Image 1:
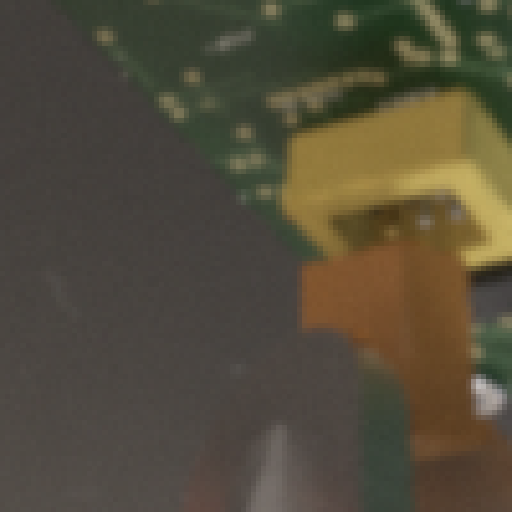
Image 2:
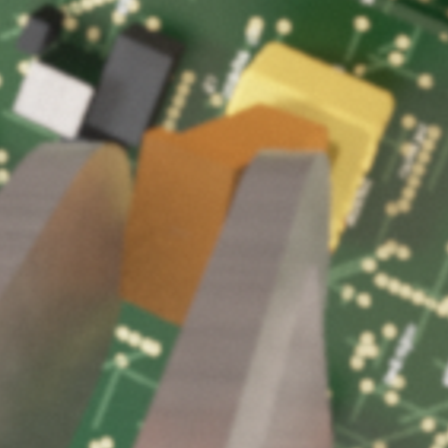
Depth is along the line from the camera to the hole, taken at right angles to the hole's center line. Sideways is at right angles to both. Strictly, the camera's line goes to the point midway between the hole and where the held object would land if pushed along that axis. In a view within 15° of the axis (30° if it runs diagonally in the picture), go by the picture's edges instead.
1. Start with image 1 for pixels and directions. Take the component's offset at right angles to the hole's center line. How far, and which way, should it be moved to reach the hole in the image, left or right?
2 mm right
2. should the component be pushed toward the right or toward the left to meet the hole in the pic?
toward the right
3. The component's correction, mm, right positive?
2 mm
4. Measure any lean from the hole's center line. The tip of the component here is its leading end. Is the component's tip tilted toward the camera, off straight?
Yes.
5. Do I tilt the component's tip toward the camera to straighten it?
No.
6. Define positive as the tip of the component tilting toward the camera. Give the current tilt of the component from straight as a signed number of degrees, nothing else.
18
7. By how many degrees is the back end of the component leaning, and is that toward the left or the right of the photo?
6°, toward the right.
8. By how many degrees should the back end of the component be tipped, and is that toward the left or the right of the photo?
6°, toward the left.
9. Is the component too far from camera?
Yes
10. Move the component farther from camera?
No
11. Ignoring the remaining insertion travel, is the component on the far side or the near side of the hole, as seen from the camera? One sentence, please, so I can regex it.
It is on the far side.
